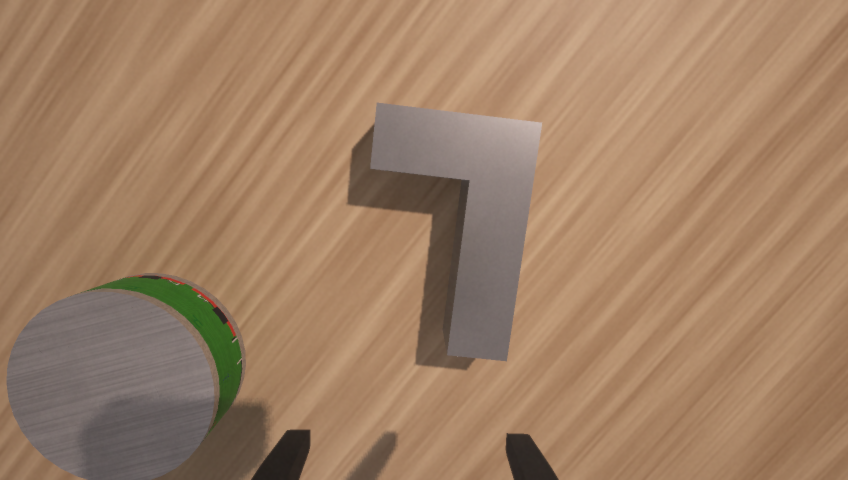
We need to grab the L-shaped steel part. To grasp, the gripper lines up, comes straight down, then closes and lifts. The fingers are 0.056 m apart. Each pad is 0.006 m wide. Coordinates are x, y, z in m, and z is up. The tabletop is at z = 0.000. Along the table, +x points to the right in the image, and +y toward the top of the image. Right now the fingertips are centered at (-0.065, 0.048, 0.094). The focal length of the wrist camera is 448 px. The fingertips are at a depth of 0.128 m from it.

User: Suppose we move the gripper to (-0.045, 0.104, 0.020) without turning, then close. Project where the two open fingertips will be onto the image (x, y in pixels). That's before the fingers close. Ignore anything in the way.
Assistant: (394, 218) and (523, 222)

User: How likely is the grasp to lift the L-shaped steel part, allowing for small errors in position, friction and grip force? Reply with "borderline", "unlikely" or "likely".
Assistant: borderline
